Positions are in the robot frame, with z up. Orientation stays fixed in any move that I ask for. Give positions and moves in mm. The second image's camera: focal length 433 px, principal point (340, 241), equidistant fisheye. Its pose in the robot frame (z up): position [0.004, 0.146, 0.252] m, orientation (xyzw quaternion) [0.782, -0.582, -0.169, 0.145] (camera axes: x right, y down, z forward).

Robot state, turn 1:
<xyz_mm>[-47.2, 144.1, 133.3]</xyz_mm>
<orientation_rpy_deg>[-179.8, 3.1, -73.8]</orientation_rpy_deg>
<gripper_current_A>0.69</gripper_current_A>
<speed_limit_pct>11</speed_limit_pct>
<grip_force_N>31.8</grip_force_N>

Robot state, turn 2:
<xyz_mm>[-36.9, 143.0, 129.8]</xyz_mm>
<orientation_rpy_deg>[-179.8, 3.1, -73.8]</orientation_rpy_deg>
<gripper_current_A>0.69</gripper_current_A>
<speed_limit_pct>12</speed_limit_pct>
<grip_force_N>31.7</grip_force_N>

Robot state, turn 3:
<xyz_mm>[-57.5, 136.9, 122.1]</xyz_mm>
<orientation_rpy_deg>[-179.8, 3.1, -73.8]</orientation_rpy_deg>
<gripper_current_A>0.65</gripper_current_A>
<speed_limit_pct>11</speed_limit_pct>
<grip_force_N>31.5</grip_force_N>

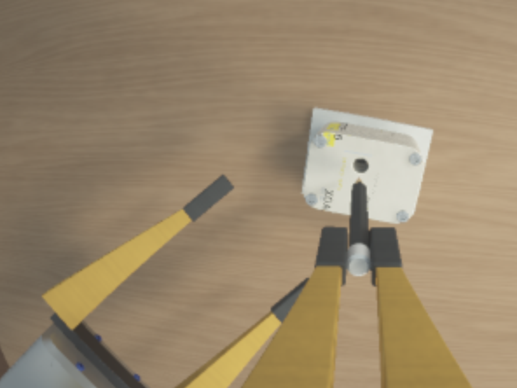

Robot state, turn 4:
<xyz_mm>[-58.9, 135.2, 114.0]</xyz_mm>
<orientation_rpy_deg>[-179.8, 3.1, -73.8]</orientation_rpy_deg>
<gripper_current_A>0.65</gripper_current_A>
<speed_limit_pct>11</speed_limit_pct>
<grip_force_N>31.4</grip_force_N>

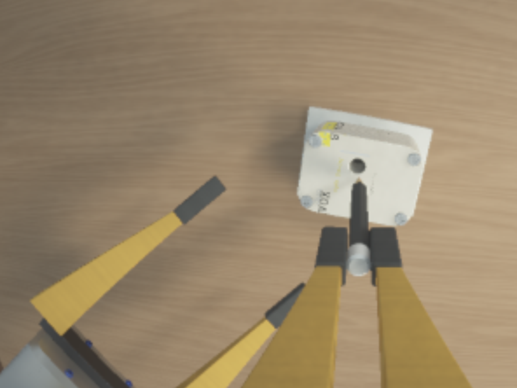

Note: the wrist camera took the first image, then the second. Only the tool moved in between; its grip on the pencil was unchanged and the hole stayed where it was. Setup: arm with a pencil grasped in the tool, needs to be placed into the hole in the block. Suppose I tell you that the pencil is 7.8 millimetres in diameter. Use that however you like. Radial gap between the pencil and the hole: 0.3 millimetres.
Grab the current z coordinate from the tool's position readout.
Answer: 114.0 mm

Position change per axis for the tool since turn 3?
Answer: [-1.4, -1.7, -8.1]

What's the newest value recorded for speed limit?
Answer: 11%
